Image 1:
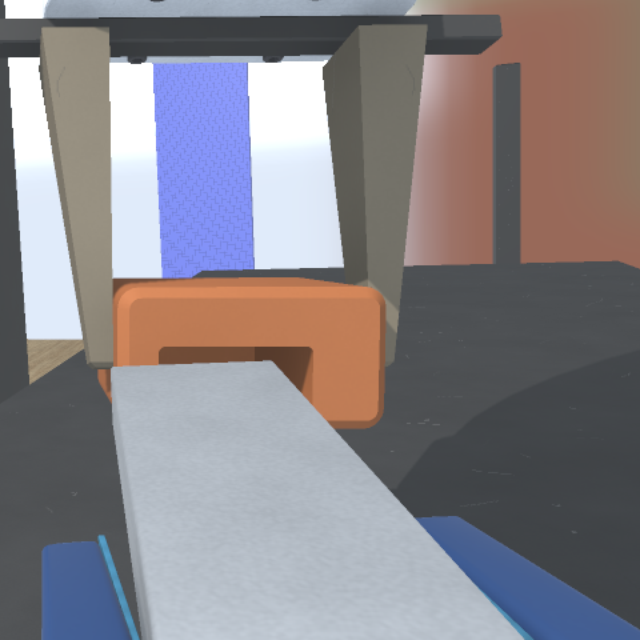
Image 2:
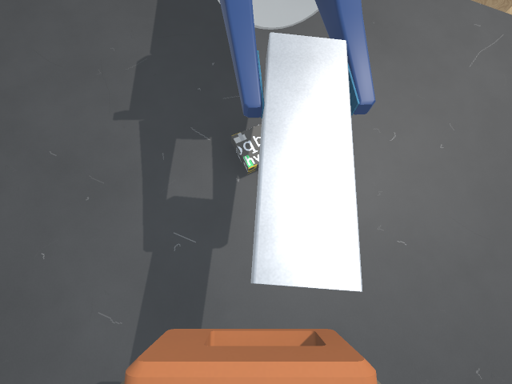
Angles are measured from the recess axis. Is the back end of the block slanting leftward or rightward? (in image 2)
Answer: It slants rightward.
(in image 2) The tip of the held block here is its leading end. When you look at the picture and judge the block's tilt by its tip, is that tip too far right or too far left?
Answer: The tip is too far left.
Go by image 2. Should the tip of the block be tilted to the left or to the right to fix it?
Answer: The tip should be tilted to the right.
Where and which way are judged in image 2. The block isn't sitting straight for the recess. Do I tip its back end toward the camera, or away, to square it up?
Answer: Toward
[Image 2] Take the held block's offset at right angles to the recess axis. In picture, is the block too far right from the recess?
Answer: Yes
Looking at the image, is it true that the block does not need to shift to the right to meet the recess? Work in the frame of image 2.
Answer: Yes
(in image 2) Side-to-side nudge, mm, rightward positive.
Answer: -11.3 mm
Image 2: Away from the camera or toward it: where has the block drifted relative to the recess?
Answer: Away from it
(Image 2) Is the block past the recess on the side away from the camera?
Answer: Yes
